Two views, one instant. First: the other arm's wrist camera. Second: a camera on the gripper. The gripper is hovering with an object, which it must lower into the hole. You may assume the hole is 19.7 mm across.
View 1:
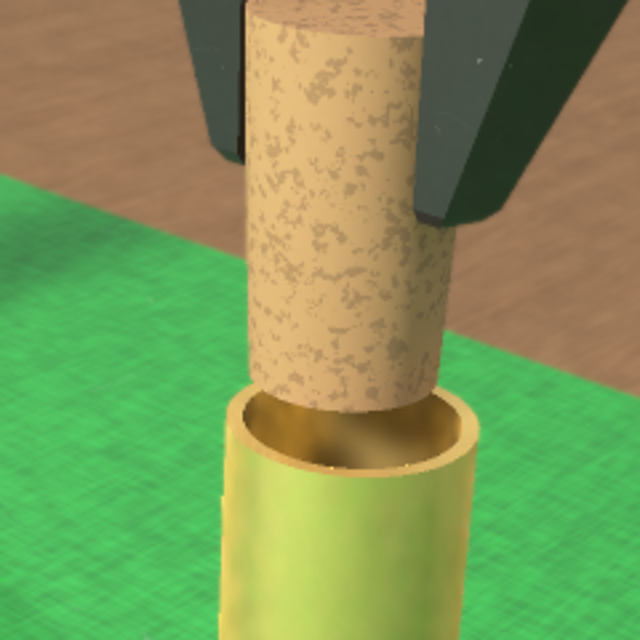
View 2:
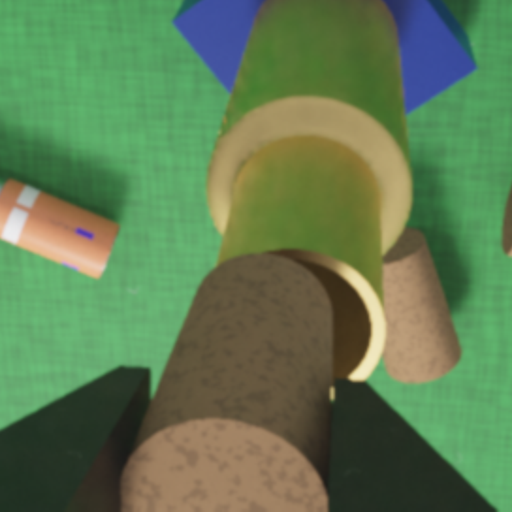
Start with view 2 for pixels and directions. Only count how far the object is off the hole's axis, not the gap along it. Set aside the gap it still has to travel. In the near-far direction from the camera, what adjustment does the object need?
Move it farther from the camera.

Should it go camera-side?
No.

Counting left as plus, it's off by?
4.1 mm

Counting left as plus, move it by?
-4.1 mm
